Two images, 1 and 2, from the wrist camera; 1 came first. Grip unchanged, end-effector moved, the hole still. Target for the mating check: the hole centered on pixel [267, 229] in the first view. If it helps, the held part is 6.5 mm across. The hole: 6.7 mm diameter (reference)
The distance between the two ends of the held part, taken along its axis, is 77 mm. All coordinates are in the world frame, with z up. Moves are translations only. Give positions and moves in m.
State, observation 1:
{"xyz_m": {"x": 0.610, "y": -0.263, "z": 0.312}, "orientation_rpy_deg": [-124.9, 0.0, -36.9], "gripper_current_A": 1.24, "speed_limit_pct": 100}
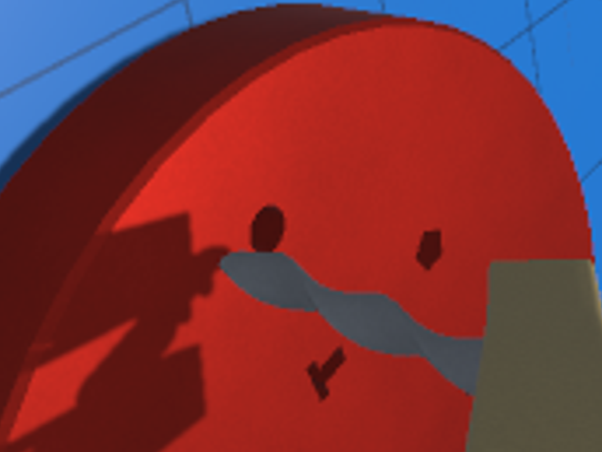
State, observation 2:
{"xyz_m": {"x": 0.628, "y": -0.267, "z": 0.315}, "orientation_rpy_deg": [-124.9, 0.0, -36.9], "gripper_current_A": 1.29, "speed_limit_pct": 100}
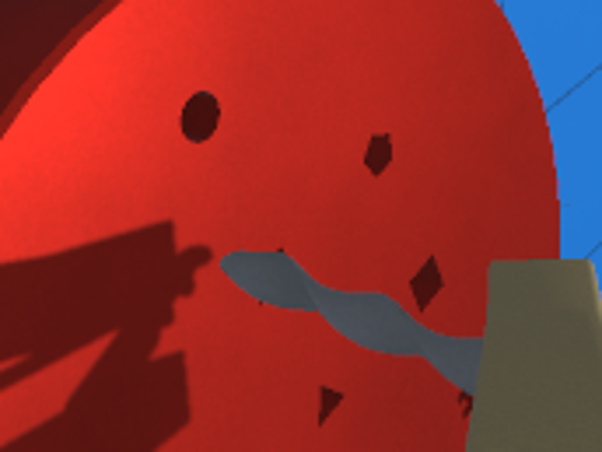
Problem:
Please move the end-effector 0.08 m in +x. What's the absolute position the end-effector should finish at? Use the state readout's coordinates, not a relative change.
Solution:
{"x": 0.708, "y": -0.267, "z": 0.315}
